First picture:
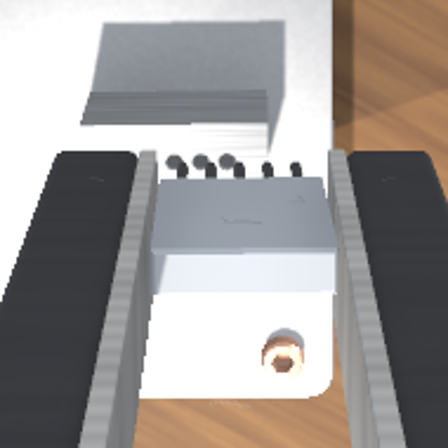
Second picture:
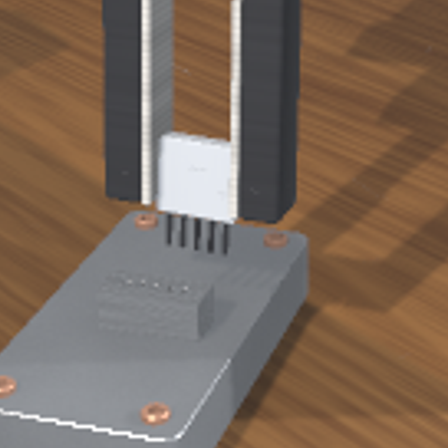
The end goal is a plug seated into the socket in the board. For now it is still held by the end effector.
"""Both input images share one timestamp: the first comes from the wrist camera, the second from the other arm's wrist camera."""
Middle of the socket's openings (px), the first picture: (174, 162)
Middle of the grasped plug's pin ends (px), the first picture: (239, 166)
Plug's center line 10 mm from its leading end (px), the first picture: (241, 216)
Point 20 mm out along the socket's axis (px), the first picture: (156, 290)
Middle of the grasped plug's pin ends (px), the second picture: (196, 249)
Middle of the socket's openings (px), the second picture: (155, 286)
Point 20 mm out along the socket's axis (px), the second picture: (151, 179)
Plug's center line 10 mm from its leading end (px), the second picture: (199, 193)
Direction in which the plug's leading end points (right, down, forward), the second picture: [-0.07, 0.95, 0.29]
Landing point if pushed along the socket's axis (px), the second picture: (197, 283)
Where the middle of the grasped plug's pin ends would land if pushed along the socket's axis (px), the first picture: (240, 132)
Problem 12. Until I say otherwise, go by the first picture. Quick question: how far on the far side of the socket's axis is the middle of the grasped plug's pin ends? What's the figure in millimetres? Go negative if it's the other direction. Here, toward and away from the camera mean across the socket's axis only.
-3.7
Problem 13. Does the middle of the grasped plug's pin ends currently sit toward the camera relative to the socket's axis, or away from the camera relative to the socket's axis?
Toward
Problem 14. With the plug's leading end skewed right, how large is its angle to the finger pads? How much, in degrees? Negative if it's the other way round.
-1
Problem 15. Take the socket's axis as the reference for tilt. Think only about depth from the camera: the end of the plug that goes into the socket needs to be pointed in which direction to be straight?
Toward the camera
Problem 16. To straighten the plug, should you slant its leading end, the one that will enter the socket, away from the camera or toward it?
toward
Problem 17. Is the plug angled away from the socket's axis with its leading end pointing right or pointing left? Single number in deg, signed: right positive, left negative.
-1
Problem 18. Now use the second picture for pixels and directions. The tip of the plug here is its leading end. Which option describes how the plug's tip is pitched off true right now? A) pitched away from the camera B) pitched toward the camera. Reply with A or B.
B
